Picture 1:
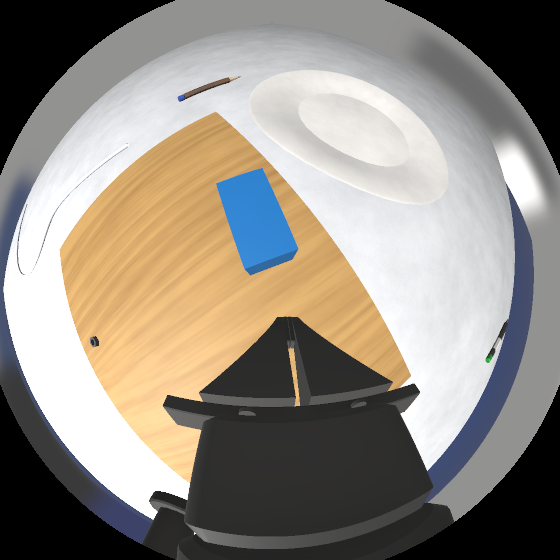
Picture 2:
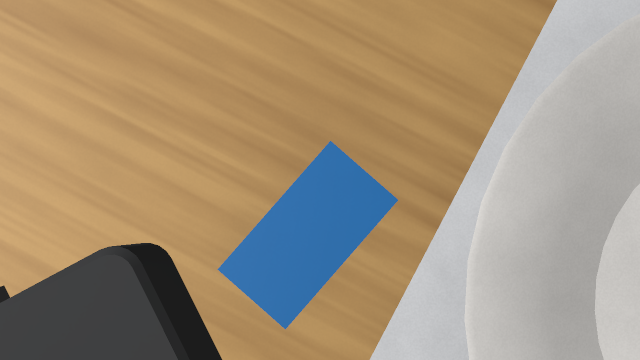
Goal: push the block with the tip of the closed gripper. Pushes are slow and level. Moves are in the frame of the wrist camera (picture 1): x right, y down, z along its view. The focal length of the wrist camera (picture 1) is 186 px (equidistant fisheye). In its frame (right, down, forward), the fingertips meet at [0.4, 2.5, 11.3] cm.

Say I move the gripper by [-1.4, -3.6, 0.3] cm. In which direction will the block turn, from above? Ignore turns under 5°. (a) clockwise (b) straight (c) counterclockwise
b

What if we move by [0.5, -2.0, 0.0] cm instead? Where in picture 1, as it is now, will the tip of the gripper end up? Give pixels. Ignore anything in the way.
[295, 287]

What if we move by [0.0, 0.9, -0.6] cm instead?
[287, 337]

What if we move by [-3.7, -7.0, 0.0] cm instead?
[230, 211]
